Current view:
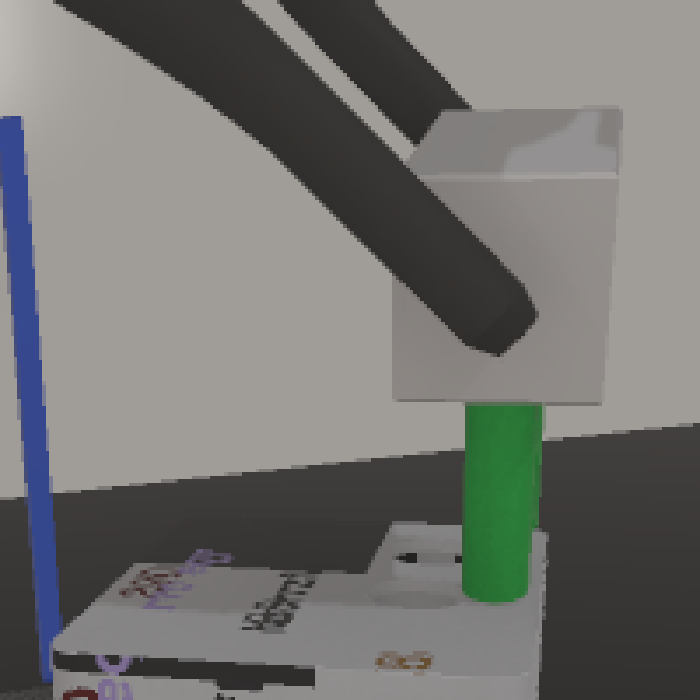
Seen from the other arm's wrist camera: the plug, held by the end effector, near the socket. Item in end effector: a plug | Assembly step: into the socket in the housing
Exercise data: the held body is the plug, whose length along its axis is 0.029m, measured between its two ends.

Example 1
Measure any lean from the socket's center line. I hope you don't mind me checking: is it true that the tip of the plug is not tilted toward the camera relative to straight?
Yes

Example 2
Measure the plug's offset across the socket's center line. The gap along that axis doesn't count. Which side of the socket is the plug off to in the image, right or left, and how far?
Right, 5.6 mm
